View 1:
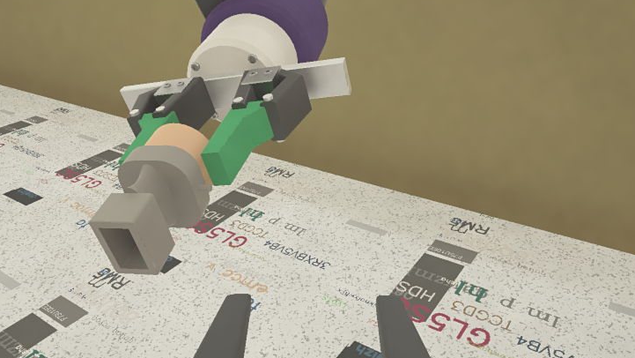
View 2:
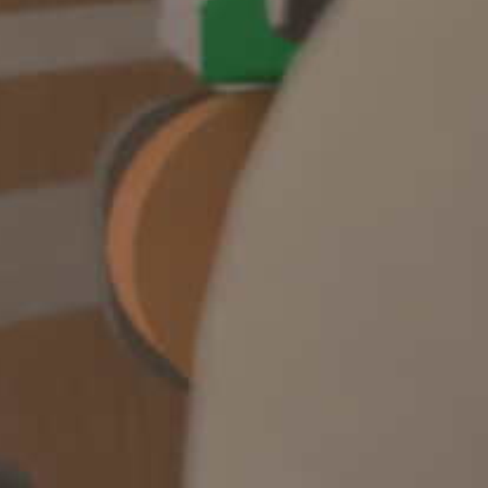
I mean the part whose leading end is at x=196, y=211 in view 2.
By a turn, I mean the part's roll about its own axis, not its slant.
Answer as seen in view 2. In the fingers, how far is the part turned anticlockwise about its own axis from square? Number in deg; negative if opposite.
4
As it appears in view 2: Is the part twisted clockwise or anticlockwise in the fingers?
anticlockwise
